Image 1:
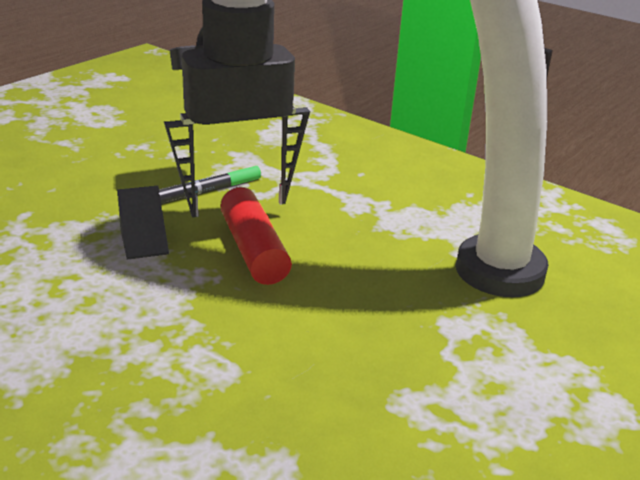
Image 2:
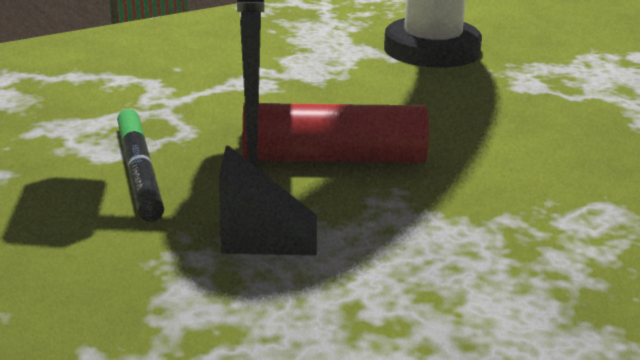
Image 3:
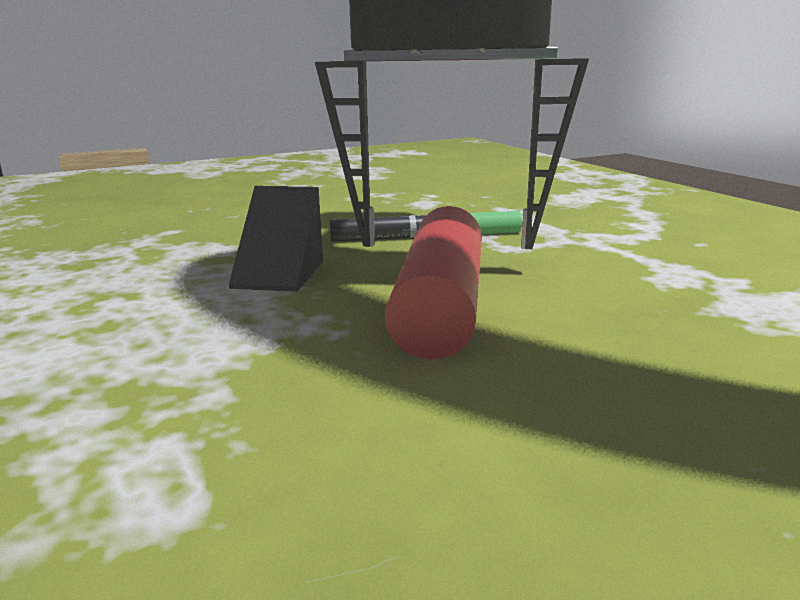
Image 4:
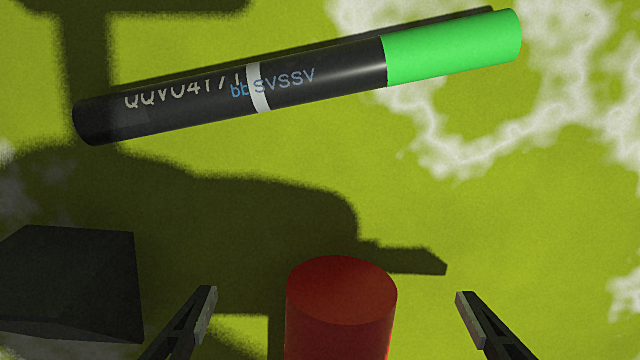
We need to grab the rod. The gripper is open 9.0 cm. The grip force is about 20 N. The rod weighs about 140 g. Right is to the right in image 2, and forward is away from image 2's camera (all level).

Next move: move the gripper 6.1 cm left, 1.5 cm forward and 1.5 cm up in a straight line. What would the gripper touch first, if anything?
Nothing
